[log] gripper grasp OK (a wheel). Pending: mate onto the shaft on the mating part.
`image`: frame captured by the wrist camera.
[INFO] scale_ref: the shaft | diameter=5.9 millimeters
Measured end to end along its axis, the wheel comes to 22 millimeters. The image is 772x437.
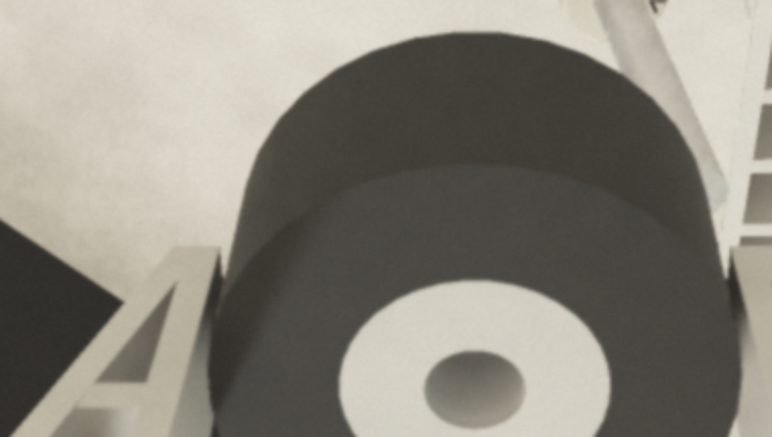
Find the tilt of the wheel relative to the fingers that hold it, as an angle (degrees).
0°

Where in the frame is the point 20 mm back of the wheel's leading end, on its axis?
(474, 377)

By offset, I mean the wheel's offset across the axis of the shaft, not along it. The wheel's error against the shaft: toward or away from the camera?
Toward

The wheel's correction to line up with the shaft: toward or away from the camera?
Away

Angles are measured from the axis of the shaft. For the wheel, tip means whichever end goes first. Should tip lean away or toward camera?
toward

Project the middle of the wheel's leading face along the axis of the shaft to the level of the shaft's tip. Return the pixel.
(454, 146)

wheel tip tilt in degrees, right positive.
7

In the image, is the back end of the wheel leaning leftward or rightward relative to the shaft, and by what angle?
Leftward, 7°

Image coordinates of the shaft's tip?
(700, 194)

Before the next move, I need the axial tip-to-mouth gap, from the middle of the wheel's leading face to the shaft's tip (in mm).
13.6 mm

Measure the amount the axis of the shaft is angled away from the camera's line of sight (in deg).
41°

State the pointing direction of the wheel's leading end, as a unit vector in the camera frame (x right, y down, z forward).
[0.00, -0.52, 0.86]

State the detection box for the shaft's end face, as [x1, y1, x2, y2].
[672, 171, 729, 217]

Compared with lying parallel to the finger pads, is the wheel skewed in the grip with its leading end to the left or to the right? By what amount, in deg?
0°

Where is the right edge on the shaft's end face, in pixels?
(728, 185)

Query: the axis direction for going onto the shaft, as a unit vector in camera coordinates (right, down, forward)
[-0.15, -0.58, 0.80]

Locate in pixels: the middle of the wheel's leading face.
(475, 234)

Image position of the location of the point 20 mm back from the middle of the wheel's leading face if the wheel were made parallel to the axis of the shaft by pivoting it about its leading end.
(511, 390)
